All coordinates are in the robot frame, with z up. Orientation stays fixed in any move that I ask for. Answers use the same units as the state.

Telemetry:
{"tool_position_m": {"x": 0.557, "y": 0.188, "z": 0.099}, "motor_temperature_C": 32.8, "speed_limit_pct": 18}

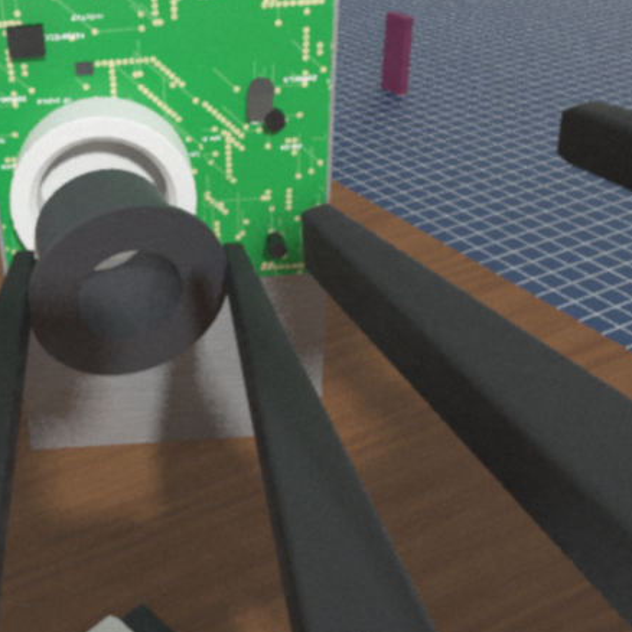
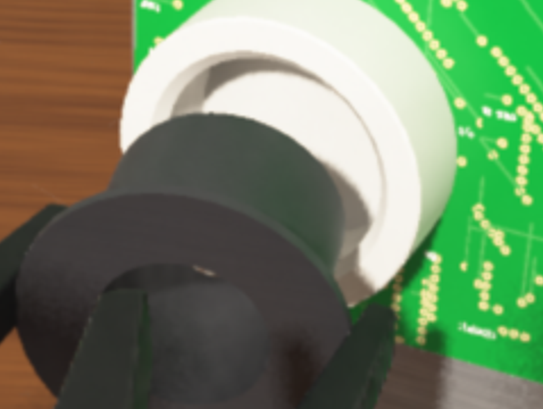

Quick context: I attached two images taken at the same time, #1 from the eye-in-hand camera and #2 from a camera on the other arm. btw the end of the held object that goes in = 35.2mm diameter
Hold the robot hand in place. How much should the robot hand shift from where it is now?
{"x": 0.000, "y": 0.000, "z": 0.000}
